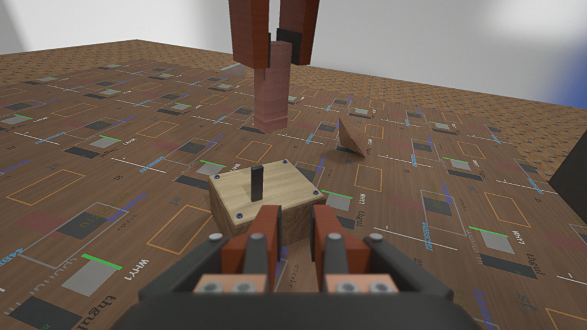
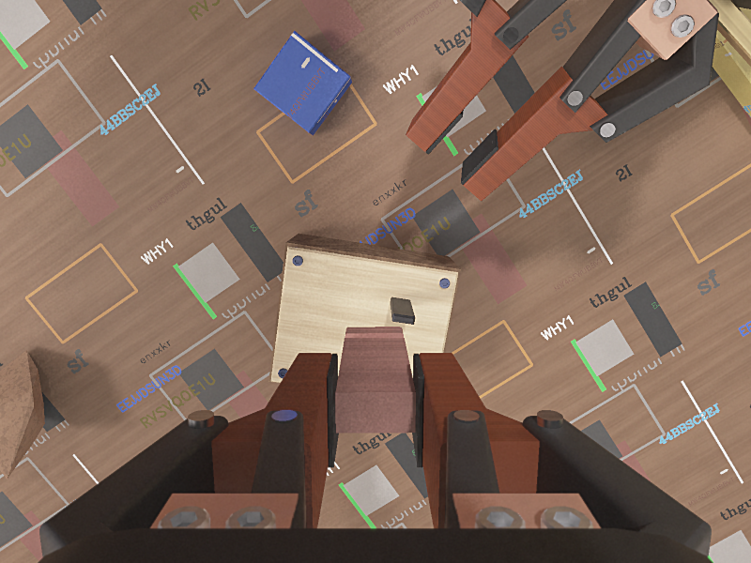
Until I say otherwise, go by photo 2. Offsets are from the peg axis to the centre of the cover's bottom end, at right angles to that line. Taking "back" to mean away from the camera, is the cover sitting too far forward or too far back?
too far back
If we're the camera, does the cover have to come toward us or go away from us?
toward us
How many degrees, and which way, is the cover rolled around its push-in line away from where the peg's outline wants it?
9° counterclockwise.
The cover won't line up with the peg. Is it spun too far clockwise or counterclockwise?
It's spun 9° too far counterclockwise.
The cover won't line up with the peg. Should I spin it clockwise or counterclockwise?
Spin it 9° clockwise.
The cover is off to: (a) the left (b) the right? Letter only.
a
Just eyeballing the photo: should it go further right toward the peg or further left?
It should go further right.
